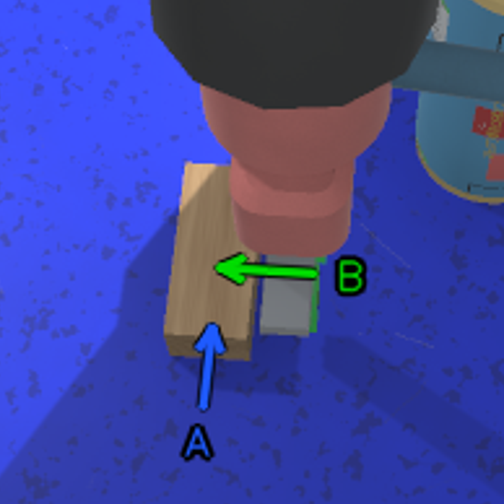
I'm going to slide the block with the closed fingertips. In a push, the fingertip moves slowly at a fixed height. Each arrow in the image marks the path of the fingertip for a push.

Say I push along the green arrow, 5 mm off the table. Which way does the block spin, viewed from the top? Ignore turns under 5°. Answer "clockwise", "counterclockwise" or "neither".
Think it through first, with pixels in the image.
The push goes from [313, 273] to [221, 267].
In the image, it goes mostly left.
The center of mass is at [217, 260]. Projected to the push's height, it's at [218, 267].
The push's line passes through the center of mass.
Pushing left, through the center of mass, slides it with almost no turn.
Answer: neither
